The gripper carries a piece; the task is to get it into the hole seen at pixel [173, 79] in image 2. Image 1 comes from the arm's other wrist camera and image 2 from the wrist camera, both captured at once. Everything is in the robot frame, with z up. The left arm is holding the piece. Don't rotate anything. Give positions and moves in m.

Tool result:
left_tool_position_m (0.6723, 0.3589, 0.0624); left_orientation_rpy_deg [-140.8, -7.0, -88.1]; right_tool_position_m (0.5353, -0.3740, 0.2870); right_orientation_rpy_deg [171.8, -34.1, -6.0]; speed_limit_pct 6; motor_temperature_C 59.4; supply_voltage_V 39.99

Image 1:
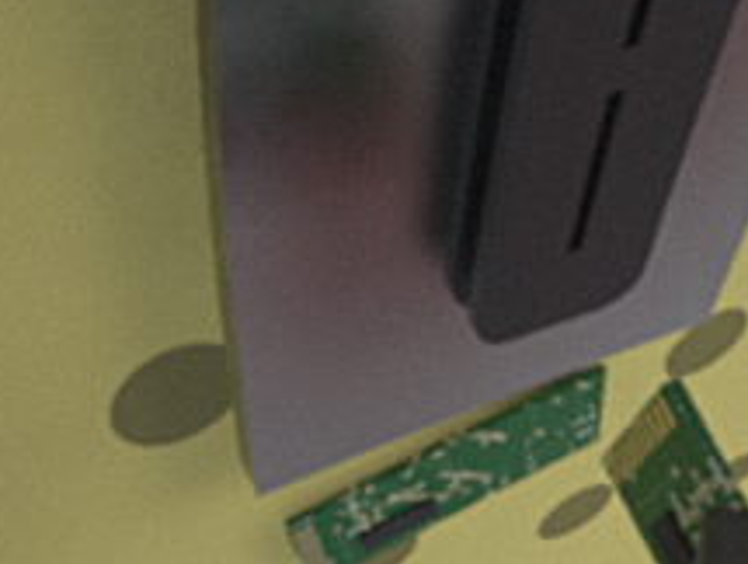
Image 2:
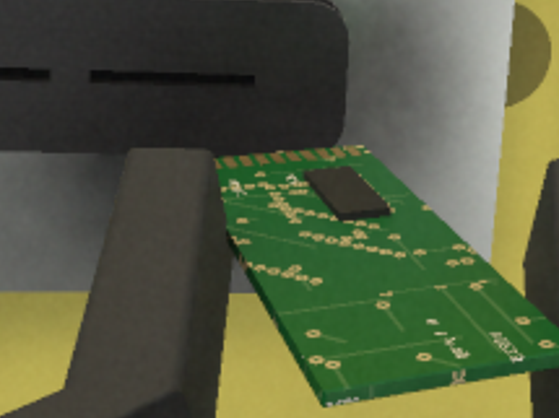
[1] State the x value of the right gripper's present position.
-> 0.5353 m
